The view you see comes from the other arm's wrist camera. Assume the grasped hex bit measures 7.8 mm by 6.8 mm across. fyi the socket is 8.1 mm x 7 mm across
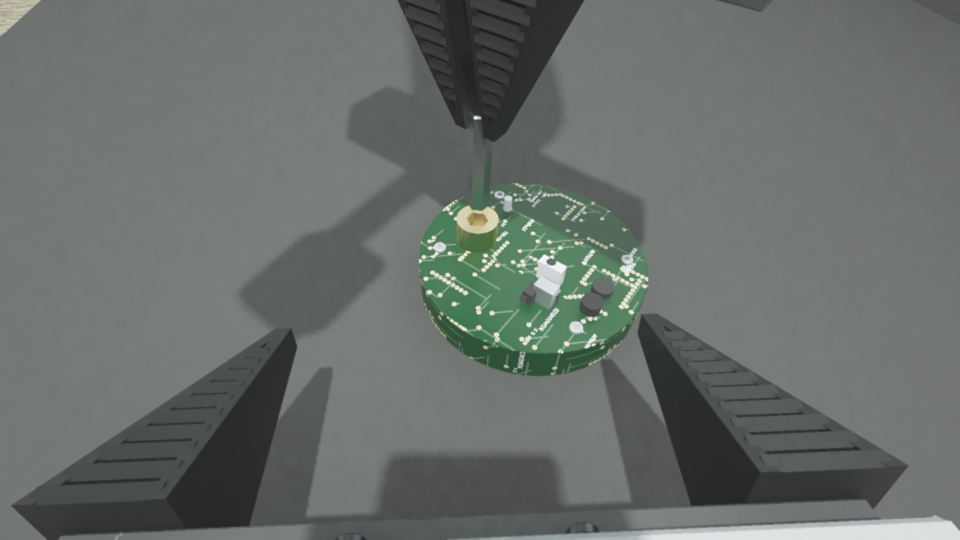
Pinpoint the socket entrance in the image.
(477, 218)
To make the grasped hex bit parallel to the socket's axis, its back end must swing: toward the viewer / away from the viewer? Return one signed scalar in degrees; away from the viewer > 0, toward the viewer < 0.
0.0
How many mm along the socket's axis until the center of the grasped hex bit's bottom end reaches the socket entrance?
6.5 mm
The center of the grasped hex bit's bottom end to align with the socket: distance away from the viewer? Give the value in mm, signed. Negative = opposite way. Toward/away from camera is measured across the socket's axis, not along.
0.0
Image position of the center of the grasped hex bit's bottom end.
(478, 205)
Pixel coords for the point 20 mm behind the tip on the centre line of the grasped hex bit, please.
(480, 159)
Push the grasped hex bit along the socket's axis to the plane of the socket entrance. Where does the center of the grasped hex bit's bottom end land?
(477, 218)
